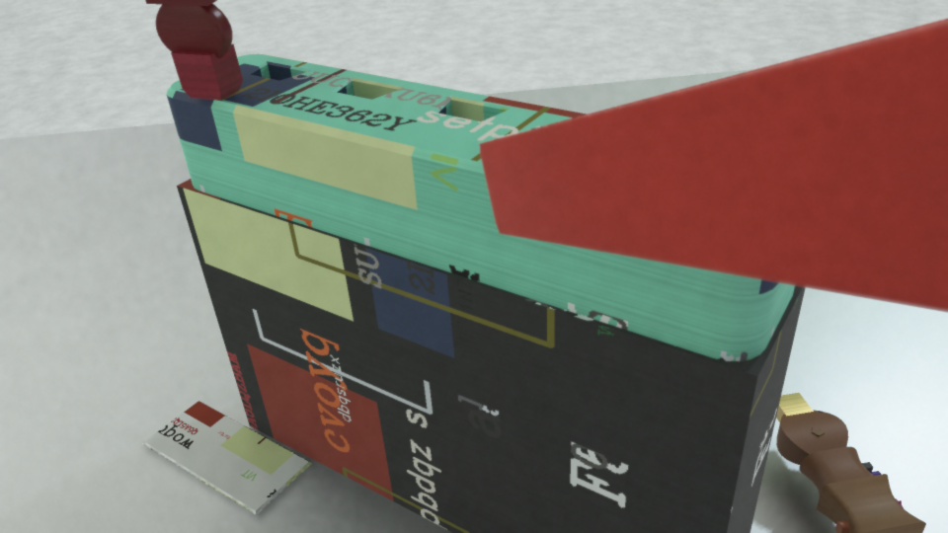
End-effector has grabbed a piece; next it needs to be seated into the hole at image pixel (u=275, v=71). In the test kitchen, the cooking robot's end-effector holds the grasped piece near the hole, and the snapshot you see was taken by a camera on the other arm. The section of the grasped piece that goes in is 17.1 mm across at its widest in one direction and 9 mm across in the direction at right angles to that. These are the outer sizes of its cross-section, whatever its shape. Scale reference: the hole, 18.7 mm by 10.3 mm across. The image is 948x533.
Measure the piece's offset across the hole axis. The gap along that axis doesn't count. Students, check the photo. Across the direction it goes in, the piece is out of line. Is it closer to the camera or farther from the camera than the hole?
Closer
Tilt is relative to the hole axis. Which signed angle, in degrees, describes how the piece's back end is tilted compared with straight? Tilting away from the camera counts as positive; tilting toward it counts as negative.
-3°
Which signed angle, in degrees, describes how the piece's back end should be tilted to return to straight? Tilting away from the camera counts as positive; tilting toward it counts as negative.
+3°
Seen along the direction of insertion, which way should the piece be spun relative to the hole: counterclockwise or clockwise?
It should be spun clockwise.
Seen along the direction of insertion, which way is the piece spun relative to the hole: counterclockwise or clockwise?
It's spun counterclockwise.
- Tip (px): x=212, y=94
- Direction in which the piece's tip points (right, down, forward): [0.07, 0.80, 0.59]
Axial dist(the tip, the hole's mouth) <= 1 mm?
Yes
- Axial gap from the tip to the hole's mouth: 0.0 cm
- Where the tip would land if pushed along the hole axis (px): x=213, y=95
